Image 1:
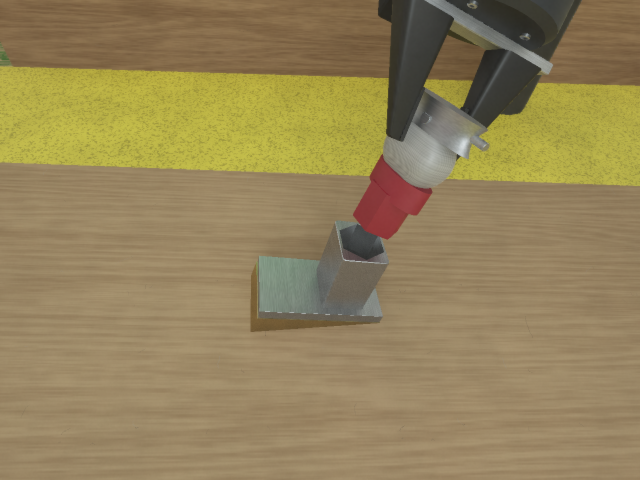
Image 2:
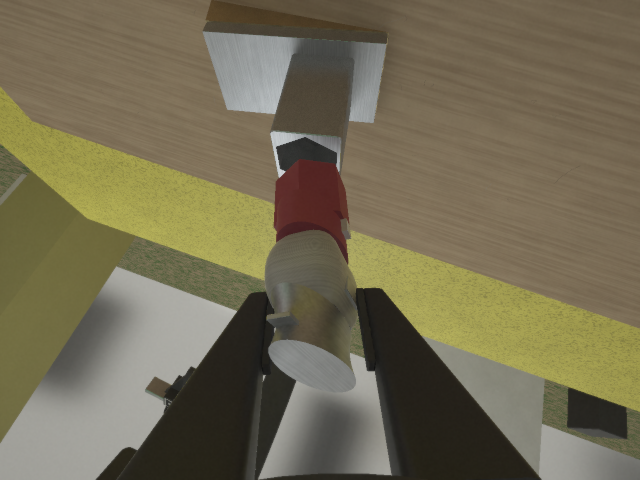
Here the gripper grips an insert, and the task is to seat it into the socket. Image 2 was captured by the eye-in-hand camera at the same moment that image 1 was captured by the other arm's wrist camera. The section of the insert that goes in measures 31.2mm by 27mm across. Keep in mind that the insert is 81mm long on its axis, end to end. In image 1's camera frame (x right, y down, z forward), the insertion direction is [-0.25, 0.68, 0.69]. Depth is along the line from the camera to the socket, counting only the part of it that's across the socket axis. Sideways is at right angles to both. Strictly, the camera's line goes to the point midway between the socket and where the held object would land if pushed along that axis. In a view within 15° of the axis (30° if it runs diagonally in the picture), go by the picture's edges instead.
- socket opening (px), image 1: (361, 241)
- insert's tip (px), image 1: (374, 224)
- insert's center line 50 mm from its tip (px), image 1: (416, 155)
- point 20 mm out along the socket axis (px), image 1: (372, 218)
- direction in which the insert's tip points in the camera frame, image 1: [-0.41, 0.76, 0.51]
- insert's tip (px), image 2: (311, 183)
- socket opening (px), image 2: (307, 161)
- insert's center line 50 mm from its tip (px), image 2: (314, 283)
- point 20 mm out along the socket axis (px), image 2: (299, 196)
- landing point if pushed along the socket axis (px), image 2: (315, 159)
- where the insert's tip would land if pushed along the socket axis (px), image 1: (367, 239)

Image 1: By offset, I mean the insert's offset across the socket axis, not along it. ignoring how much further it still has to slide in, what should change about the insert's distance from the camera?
make it closer

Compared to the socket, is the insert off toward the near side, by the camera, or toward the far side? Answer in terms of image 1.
Toward the far side, 4.0 mm.

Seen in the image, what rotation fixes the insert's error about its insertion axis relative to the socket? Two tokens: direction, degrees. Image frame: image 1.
clockwise 18

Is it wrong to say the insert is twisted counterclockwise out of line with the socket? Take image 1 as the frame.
No

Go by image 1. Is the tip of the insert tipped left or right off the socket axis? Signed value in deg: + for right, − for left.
-5

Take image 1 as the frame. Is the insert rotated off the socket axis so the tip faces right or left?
left

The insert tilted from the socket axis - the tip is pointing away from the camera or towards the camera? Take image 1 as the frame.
towards

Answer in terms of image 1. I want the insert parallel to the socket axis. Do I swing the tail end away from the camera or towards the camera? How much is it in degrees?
towards, 13°

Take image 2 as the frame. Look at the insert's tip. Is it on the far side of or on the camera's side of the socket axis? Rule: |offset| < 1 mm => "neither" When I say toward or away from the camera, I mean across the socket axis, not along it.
camera's side
